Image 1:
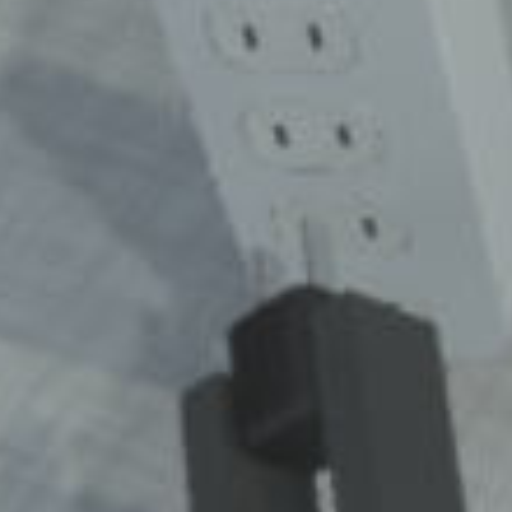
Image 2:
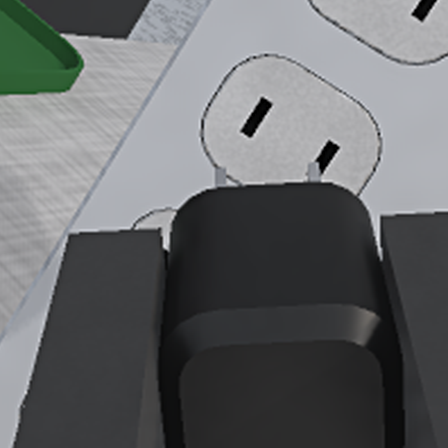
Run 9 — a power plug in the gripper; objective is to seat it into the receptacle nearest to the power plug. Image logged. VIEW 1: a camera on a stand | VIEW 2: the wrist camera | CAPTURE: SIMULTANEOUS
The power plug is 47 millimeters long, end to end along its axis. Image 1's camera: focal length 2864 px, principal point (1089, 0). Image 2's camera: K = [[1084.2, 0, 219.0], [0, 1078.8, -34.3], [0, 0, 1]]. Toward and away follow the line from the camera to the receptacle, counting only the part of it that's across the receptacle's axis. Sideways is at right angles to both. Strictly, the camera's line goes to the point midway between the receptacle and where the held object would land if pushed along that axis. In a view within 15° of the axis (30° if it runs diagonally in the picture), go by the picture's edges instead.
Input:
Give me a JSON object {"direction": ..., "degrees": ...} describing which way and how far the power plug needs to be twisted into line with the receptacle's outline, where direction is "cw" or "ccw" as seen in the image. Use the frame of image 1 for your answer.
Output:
{"direction": "cw", "degrees": 34}

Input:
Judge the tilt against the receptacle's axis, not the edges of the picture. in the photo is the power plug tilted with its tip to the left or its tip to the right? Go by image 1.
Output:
left

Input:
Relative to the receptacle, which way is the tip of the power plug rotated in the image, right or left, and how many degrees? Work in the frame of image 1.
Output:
Left, 16 degrees
